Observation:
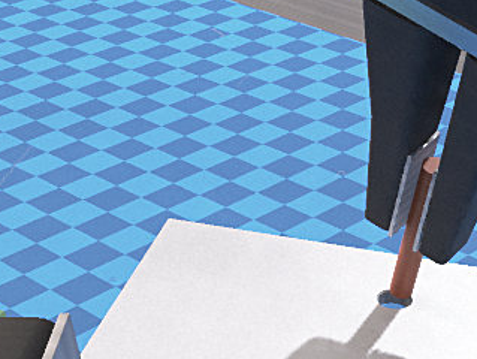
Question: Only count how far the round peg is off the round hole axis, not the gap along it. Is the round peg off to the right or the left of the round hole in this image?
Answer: The right

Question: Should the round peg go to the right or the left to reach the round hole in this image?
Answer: The left

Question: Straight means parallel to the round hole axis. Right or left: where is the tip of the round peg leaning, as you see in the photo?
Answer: left

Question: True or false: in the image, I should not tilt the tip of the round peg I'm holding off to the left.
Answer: True

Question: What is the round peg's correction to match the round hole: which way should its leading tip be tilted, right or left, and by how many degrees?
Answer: Right, 6 degrees

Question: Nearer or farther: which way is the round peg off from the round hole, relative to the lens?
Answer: Farther

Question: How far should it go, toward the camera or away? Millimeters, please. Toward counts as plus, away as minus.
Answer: +2.6 mm

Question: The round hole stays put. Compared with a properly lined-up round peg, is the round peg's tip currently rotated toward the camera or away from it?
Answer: The tip is rotated 14° away from the camera.

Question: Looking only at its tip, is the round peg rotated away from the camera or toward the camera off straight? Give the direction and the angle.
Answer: Away from the camera, 14°

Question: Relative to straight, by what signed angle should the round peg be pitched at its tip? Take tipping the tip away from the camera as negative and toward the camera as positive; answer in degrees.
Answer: +14°
